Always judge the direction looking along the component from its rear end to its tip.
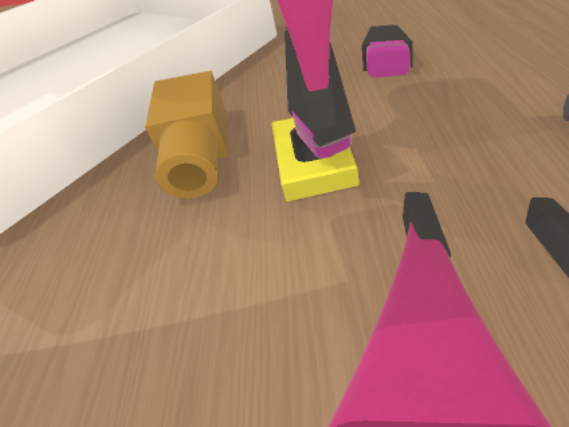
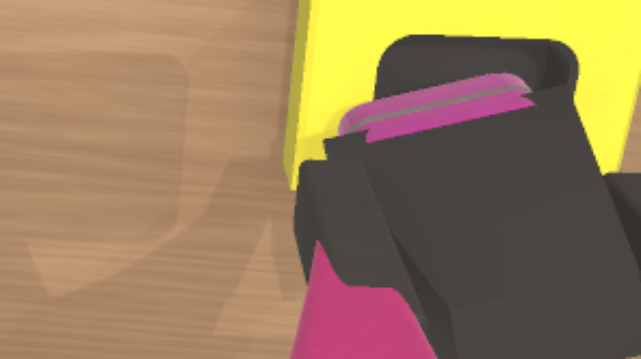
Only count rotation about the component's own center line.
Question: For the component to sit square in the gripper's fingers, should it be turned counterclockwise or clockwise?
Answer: clockwise
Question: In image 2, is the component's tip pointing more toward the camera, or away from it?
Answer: away
